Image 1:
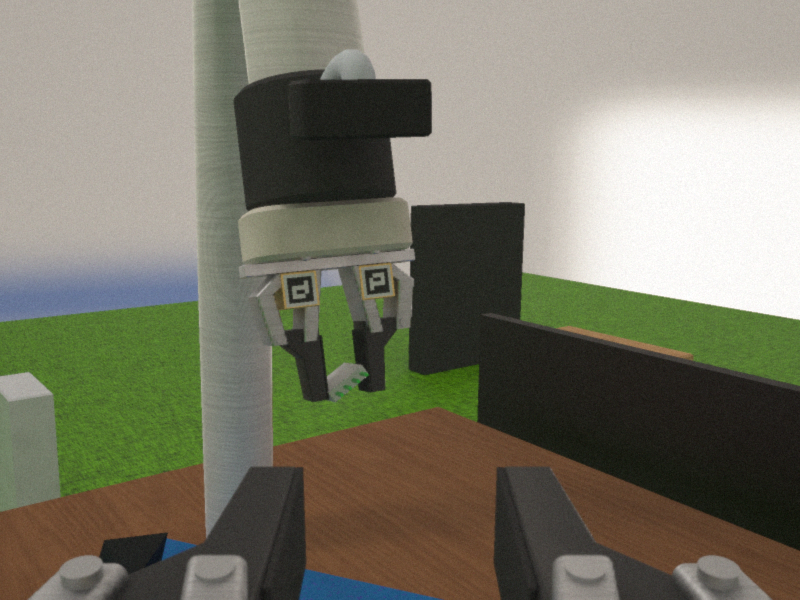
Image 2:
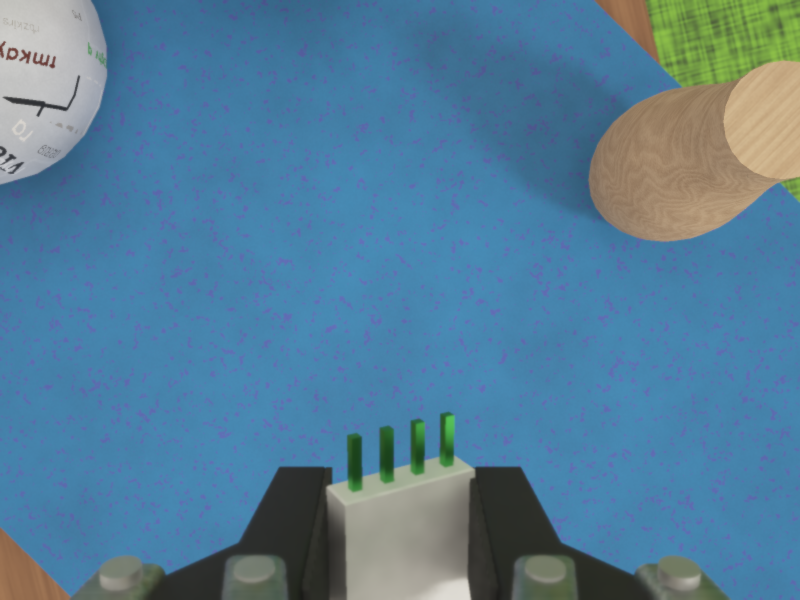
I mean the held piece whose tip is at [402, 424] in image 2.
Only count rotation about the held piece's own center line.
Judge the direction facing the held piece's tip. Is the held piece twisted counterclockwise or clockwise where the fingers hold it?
counterclockwise
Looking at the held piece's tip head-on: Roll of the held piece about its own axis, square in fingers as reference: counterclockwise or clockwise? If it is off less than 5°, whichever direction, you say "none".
counterclockwise
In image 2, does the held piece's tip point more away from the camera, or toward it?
toward
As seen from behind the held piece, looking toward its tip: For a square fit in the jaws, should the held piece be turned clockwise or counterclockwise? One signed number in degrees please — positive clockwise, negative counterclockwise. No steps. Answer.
-30
